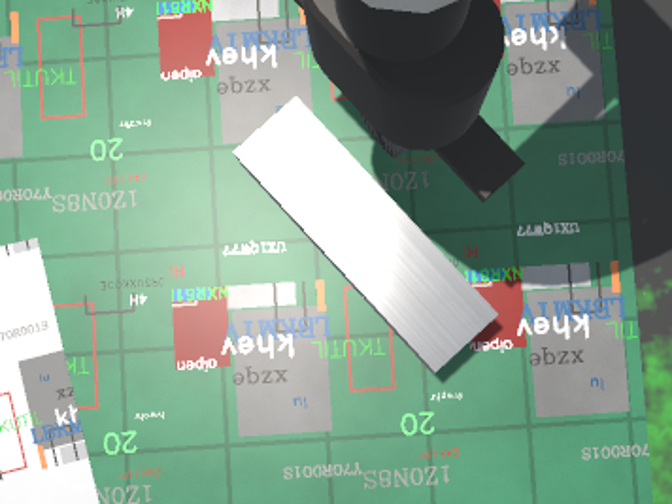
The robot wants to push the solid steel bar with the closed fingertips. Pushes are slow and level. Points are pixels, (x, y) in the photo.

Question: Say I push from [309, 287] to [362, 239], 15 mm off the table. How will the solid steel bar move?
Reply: It slides along with almost no turn.
